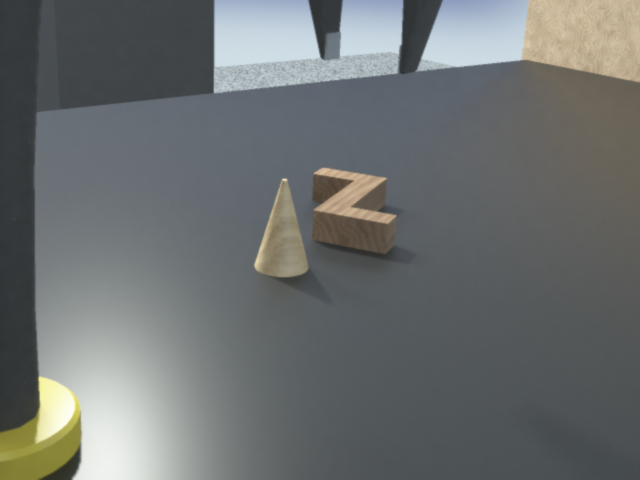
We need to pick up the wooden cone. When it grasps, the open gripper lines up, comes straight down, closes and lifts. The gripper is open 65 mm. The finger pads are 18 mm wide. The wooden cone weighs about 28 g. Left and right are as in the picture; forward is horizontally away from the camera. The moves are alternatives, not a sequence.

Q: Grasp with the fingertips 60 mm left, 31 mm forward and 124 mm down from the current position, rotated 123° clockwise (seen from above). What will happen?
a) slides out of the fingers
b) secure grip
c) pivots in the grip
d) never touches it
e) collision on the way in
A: b

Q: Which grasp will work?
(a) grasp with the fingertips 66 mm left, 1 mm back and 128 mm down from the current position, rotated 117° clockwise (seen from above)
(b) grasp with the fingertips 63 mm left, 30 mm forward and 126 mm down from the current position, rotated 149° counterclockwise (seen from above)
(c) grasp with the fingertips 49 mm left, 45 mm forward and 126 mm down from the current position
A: (b)

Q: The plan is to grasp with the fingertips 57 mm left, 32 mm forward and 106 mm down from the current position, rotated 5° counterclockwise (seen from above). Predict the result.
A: It's held firmly, and lifts cleanly.

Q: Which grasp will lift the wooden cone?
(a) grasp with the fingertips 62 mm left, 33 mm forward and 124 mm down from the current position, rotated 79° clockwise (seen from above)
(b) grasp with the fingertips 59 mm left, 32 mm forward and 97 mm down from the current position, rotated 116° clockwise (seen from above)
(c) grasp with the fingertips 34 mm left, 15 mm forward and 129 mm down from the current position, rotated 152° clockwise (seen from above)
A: (a)

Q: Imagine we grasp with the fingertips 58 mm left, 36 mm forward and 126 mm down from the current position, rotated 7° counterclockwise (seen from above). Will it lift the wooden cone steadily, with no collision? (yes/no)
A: yes

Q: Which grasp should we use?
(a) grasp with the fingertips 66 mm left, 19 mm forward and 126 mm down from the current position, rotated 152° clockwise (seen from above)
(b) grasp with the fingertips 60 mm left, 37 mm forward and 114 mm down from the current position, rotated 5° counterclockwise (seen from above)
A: (b)

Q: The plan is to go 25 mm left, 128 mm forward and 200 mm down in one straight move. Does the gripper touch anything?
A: Yes
